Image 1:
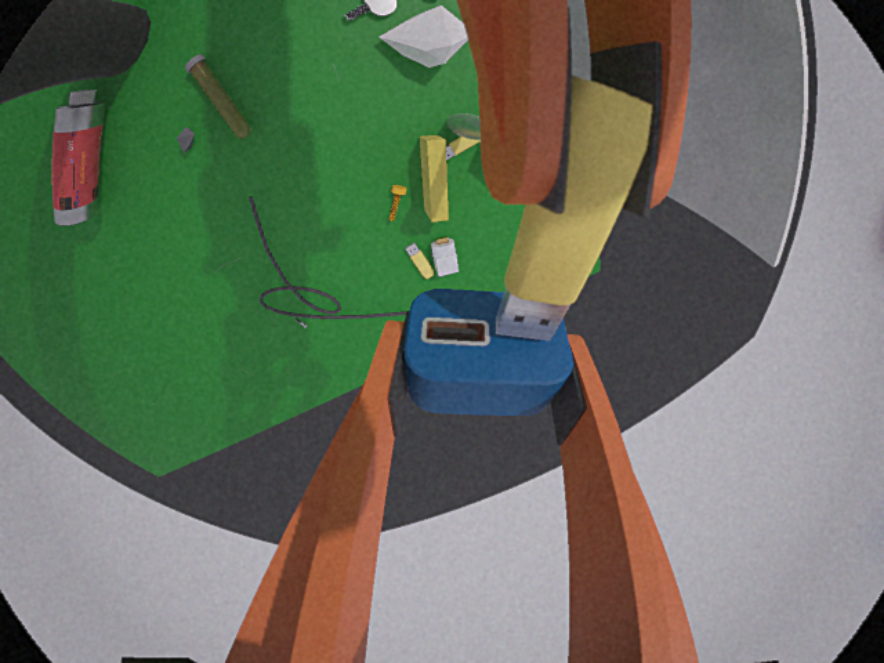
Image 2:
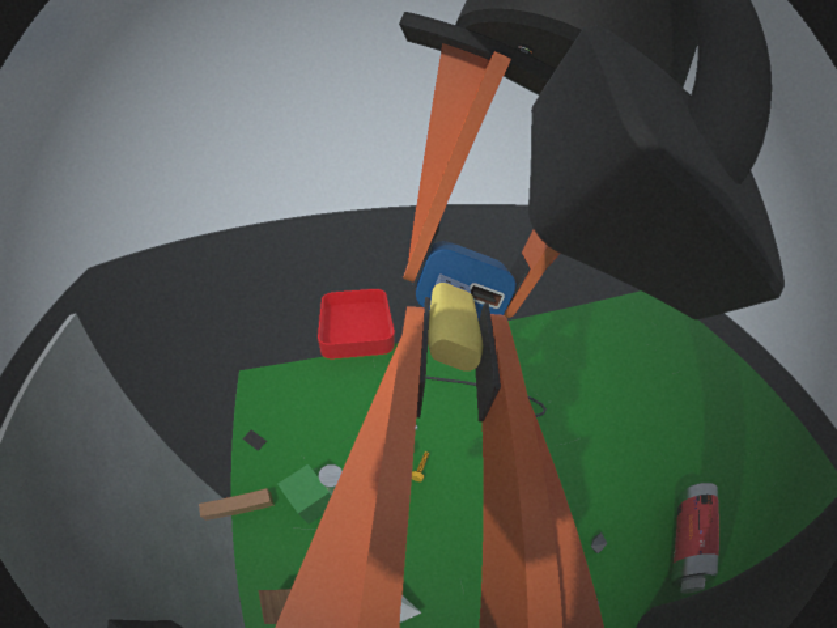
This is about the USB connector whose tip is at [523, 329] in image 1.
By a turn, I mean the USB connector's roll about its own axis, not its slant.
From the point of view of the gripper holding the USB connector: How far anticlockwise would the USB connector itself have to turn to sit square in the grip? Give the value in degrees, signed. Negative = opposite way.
17
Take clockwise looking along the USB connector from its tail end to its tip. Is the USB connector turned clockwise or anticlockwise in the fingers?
Clockwise
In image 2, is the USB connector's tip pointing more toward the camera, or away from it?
Away
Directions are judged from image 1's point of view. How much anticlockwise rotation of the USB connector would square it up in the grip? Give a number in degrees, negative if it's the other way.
17
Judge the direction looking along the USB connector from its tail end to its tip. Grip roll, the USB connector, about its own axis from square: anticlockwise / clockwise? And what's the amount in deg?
Clockwise, 17°
